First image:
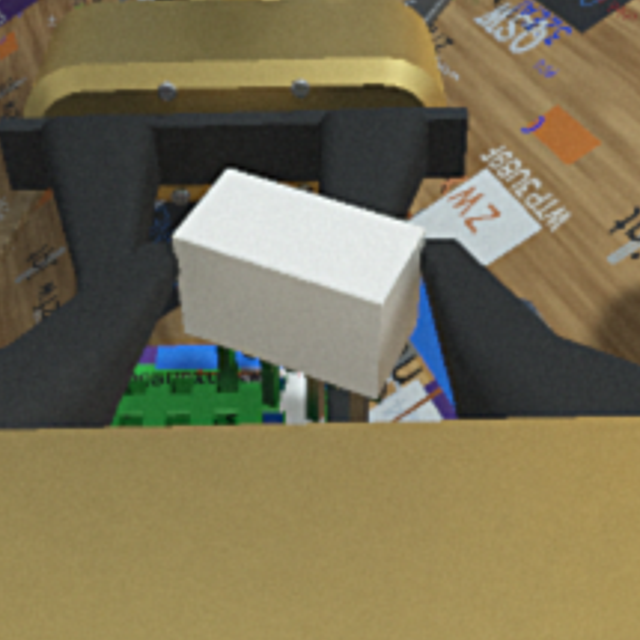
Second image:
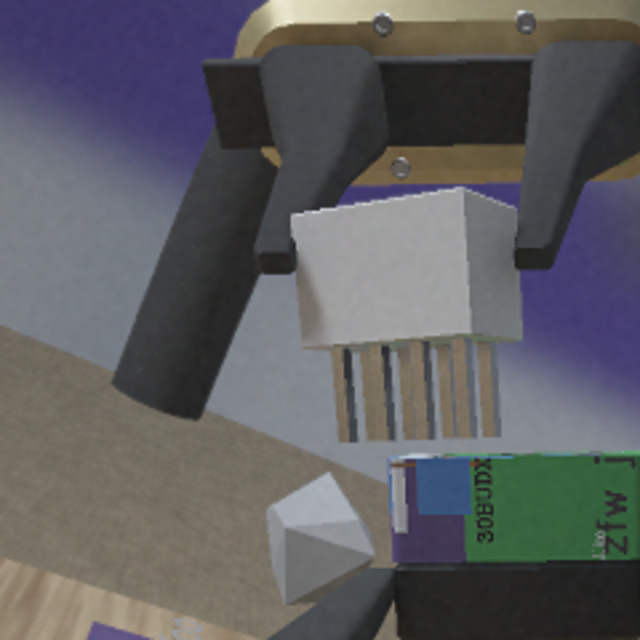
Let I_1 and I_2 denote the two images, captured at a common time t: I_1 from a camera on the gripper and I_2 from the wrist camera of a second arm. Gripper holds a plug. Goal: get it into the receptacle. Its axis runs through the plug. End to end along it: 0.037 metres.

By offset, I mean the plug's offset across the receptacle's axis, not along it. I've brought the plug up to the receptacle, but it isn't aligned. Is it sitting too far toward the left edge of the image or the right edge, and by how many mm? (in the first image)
The right edge, 17.1 mm
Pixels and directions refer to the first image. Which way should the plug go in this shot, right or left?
It should go left.
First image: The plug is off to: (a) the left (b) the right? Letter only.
b
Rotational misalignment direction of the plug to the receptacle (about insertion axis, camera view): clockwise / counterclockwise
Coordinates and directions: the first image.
clockwise
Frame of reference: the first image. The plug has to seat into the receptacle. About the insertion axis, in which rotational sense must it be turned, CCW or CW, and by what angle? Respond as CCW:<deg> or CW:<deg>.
CCW:25
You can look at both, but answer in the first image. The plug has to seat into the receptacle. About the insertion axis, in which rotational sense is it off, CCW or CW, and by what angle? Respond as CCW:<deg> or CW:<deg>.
CW:25
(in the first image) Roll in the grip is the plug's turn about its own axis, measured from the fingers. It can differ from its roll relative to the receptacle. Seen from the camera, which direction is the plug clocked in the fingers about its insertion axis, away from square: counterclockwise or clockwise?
clockwise
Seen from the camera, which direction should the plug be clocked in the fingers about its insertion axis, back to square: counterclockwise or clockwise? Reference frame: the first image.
counterclockwise
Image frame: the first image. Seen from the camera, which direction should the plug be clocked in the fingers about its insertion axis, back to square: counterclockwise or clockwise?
counterclockwise
